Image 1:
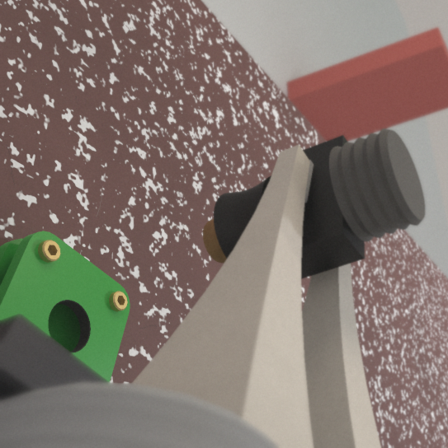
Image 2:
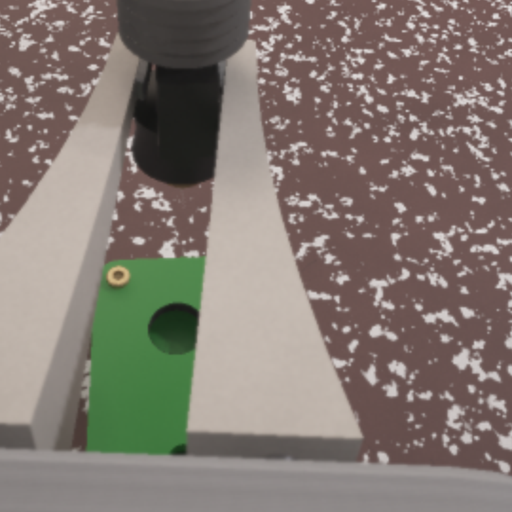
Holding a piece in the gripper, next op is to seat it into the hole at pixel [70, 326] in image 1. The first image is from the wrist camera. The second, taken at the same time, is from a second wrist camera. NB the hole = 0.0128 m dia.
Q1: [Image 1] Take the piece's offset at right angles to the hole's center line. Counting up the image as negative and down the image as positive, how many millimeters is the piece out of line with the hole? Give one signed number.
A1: -10 mm
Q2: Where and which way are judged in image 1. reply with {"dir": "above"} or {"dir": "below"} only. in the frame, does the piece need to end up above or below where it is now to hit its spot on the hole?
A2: {"dir": "below"}
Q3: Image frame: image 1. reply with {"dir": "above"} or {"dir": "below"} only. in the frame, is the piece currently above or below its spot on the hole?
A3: {"dir": "above"}
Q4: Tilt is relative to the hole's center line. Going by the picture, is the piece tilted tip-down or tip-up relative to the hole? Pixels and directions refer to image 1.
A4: tip-down
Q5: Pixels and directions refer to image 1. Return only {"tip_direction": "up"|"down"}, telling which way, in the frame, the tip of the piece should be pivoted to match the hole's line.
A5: {"tip_direction": "up"}
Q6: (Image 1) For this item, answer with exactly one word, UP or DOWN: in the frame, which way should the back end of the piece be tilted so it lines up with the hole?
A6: DOWN
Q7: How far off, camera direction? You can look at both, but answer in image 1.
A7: 9 mm too far from the camera.
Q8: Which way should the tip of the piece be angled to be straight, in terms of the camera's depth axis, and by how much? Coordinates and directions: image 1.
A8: Toward the camera, 2°
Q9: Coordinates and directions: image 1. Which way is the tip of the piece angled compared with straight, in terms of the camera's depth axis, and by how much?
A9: Away from the camera, 2°
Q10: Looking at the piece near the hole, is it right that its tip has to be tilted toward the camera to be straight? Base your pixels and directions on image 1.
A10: Yes
